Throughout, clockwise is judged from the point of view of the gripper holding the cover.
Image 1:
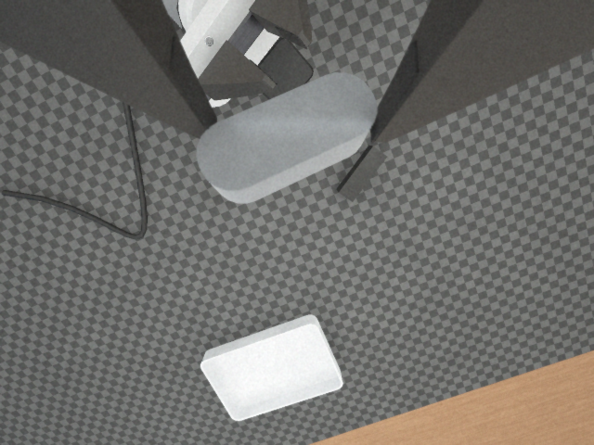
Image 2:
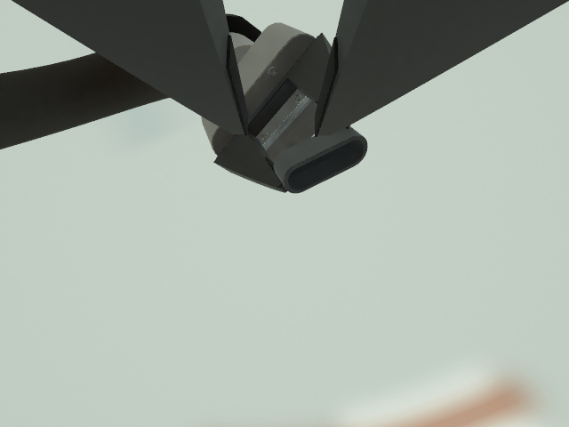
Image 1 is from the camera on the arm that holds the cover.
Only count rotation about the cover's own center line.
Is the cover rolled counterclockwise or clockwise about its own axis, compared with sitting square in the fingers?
counterclockwise
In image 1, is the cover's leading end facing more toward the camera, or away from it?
away
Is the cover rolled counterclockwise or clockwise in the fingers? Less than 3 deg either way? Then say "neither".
counterclockwise
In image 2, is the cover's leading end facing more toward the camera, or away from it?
toward
